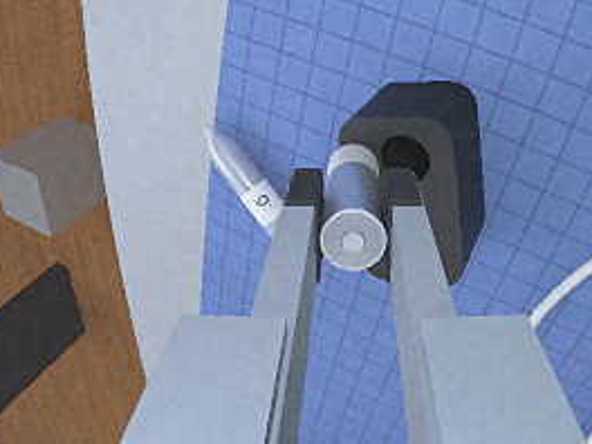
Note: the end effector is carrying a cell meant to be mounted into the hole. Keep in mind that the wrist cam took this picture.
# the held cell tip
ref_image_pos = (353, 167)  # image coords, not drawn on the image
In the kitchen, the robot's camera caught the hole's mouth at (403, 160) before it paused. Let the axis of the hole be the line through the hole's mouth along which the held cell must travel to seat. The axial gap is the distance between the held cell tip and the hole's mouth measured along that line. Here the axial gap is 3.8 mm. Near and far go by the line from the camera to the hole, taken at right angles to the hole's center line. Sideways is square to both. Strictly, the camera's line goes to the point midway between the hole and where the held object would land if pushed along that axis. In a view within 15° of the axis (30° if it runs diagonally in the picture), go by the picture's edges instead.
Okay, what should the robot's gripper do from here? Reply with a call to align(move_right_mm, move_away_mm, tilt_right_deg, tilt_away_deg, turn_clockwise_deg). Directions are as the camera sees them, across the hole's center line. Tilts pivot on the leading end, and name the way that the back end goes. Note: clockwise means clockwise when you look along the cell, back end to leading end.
align(12.7, -14.0, -13, 22, 0)
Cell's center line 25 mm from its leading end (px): (353, 190)
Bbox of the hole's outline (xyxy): [379, 136, 428, 183]
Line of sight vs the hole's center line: 33°
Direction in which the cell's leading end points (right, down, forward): [0.00, -0.30, 0.95]
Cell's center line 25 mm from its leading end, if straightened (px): (324, 200)
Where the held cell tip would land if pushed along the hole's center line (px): (357, 163)
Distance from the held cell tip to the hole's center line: 18.9 mm
